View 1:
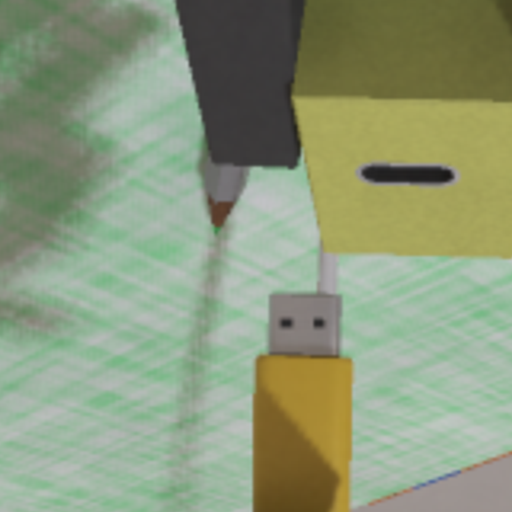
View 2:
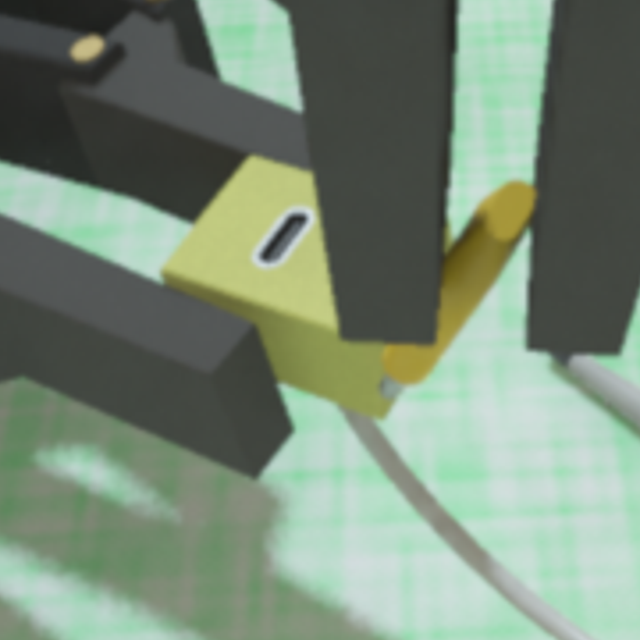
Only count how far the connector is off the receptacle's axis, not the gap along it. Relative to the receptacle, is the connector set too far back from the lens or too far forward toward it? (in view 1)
Too far back from the lens, 25 mm.
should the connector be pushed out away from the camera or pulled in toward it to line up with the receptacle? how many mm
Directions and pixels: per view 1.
pulled in toward the camera, 25 mm
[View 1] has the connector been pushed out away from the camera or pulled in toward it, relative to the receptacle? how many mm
pushed out away from the camera, 25 mm
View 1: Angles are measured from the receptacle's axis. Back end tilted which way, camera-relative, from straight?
Away from the camera.
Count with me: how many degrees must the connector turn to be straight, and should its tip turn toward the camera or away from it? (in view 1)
27 degrees, away from the camera.
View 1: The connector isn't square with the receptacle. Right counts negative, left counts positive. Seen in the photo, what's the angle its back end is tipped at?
-3°
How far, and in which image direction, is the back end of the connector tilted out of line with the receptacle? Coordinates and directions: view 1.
3° to the right
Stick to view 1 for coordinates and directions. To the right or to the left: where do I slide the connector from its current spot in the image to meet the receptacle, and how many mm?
To the right, 9 mm
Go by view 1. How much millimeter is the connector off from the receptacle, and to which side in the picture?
9 mm to the left
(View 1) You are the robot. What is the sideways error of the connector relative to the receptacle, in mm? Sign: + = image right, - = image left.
-9 mm
